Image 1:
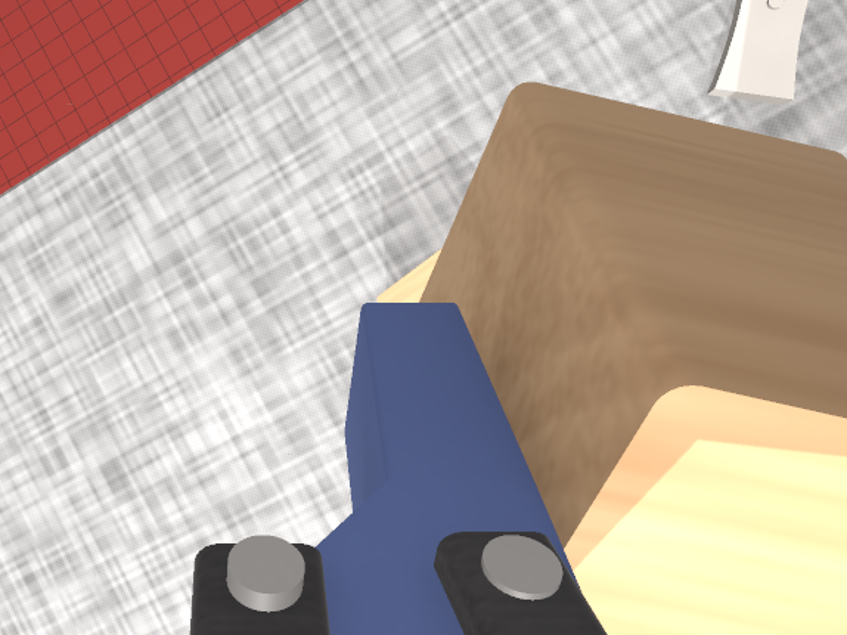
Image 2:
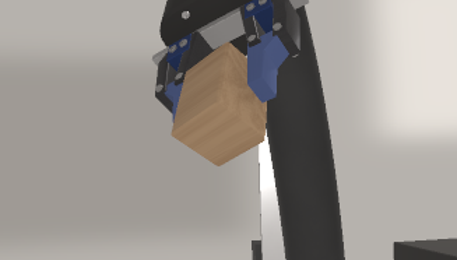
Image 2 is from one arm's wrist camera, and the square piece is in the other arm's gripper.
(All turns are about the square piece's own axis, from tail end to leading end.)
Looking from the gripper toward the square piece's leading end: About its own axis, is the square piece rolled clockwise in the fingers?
yes
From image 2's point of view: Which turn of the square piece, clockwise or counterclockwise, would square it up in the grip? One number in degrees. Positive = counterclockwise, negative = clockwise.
-12
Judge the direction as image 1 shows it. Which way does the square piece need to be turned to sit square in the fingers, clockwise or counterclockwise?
counterclockwise
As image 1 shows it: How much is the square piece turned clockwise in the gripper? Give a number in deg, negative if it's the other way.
12
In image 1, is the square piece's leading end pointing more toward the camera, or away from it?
away
